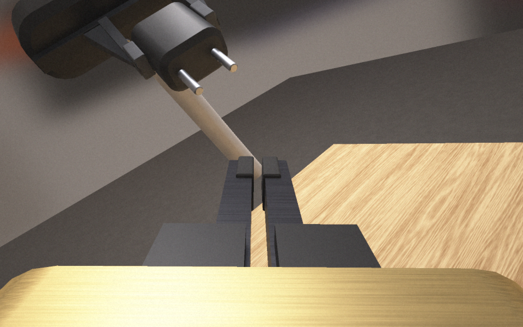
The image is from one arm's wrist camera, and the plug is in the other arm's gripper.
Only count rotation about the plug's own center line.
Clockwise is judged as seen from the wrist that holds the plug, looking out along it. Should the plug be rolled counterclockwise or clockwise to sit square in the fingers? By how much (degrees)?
0°
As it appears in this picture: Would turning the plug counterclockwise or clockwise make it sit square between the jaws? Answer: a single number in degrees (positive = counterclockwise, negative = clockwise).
0
